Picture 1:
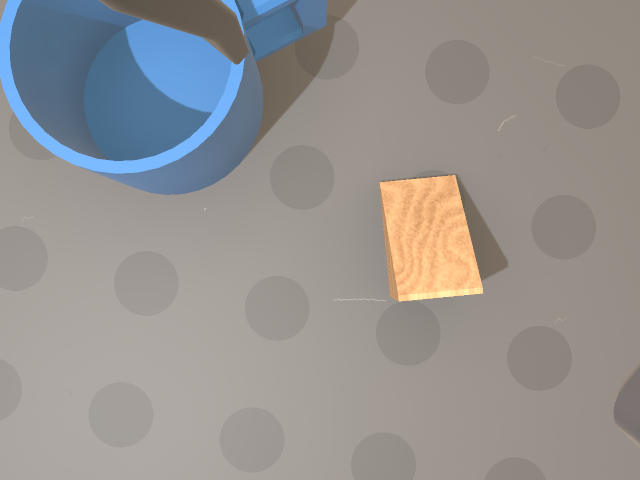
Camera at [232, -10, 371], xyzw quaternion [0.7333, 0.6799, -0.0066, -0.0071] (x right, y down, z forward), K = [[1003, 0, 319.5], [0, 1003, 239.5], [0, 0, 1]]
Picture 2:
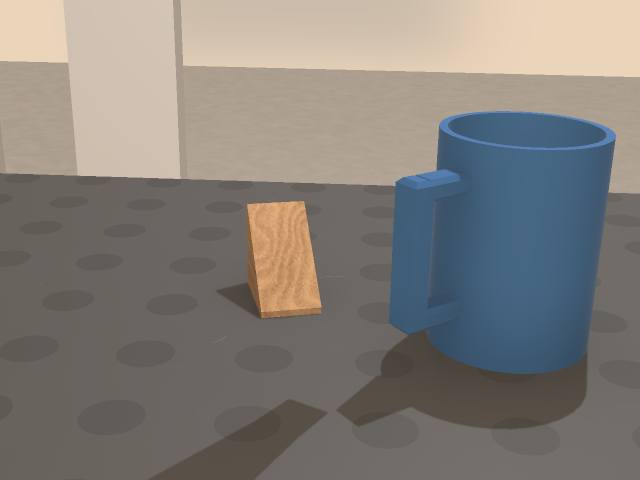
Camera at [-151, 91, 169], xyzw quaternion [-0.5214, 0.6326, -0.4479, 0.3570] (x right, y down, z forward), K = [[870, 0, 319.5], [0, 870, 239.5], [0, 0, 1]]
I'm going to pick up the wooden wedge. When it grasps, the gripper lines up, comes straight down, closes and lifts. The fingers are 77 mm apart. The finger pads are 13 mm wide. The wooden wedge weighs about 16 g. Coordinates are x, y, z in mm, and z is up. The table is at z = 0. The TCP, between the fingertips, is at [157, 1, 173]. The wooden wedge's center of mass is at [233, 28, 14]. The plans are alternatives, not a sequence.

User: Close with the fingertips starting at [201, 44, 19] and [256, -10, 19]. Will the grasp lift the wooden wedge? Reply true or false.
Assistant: false

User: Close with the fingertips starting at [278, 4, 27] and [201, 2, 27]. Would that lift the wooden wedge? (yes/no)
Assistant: no
